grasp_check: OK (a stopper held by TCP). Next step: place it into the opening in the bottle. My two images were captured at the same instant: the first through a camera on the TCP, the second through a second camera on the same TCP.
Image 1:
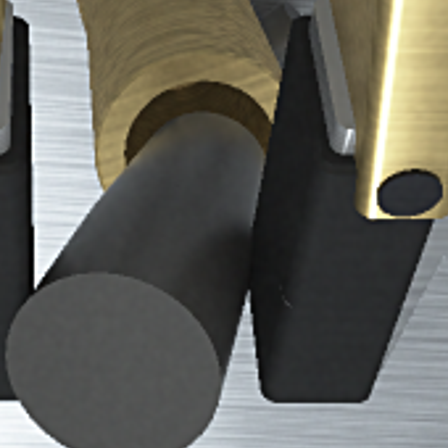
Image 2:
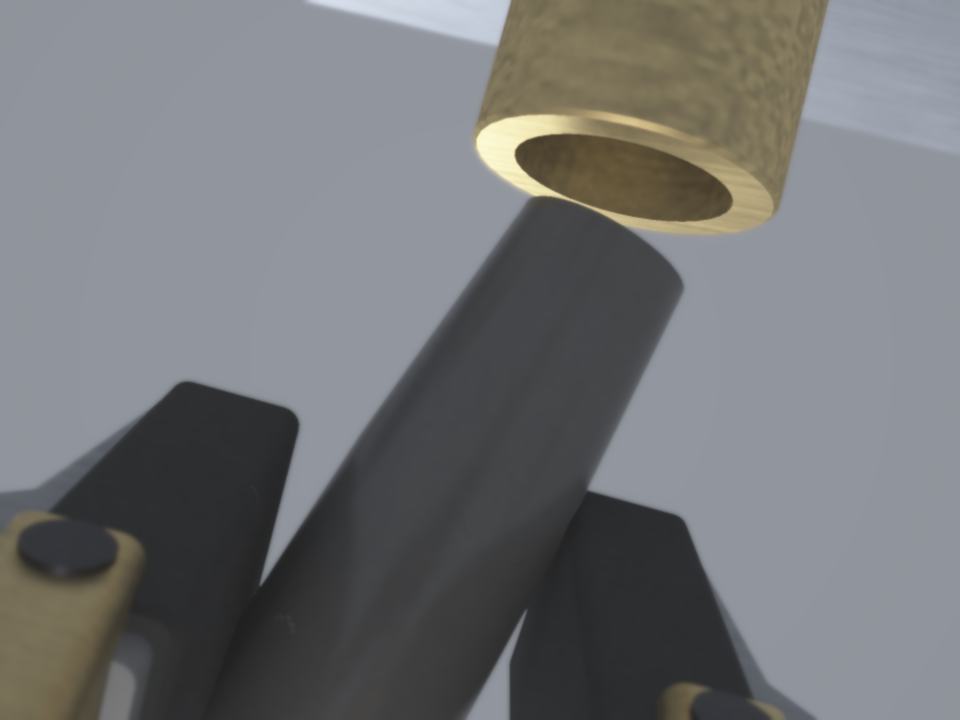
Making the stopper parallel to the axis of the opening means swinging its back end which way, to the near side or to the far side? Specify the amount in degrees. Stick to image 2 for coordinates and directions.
Far side, 4 deg
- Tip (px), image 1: (204, 172)
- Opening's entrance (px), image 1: (199, 152)
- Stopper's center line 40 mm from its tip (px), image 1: (121, 349)
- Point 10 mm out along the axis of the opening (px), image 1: (209, 189)
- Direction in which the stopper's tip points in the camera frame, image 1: [0.29, -0.43, 0.85]
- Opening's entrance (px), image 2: (621, 181)
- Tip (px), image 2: (603, 249)
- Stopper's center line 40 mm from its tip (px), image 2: (324, 716)
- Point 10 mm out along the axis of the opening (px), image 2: (589, 303)
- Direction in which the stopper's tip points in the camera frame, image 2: [0.51, -0.84, 0.17]
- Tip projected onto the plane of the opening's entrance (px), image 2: (621, 180)
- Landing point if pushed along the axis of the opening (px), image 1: (199, 151)
